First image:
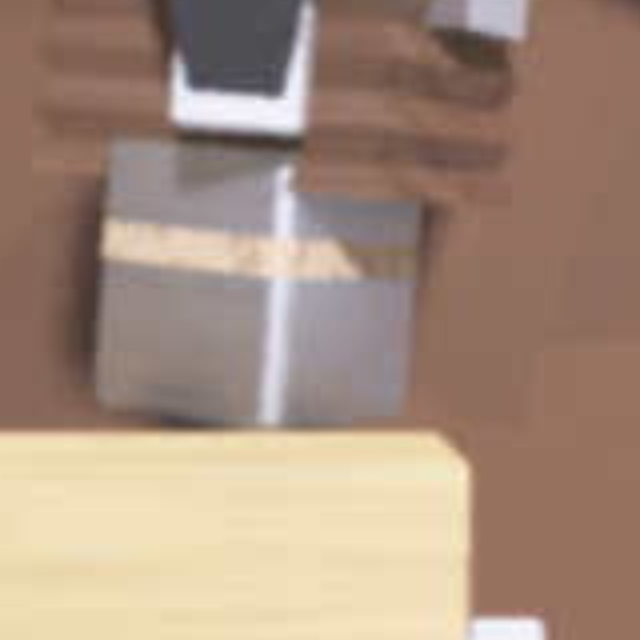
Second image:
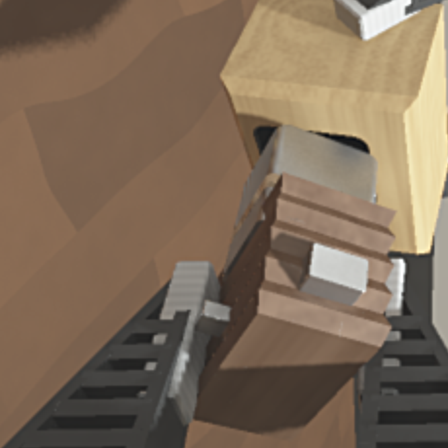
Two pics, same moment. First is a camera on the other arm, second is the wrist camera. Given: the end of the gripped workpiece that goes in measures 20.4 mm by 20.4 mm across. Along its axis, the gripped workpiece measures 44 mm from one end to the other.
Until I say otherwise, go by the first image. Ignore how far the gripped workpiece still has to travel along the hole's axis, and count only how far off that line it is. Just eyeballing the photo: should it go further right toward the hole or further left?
It should go further left.
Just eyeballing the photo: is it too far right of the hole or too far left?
It's too far right.
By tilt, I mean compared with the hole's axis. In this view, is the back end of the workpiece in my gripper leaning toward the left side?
No
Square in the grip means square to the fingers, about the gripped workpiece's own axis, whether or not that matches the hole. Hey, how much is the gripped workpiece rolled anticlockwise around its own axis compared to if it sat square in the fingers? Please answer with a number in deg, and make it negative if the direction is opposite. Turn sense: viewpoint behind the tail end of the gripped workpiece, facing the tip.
-30
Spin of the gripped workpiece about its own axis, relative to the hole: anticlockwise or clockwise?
clockwise
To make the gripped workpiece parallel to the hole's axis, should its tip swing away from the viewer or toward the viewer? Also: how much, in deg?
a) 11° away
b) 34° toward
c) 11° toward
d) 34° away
c
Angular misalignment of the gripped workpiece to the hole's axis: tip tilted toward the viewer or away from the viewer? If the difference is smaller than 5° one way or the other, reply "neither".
away
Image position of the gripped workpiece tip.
[252, 411]
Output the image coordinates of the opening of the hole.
[222, 441]
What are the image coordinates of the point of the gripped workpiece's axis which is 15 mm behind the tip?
[264, 241]
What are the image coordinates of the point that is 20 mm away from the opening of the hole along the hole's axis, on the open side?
[226, 216]
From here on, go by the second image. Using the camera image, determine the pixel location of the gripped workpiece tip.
[311, 170]
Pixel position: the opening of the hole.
[317, 168]
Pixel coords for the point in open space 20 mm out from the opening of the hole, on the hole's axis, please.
[286, 254]
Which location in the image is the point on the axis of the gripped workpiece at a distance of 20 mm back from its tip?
[297, 255]
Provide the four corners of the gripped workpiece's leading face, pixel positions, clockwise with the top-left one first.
[282, 121], [378, 157], [336, 214], [246, 184]
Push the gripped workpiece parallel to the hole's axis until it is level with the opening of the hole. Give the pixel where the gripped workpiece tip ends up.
[314, 160]
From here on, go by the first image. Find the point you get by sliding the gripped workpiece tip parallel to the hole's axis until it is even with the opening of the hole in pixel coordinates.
[252, 441]
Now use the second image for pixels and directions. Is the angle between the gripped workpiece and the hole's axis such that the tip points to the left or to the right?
left
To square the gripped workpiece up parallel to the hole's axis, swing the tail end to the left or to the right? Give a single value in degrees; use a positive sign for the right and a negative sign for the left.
-8
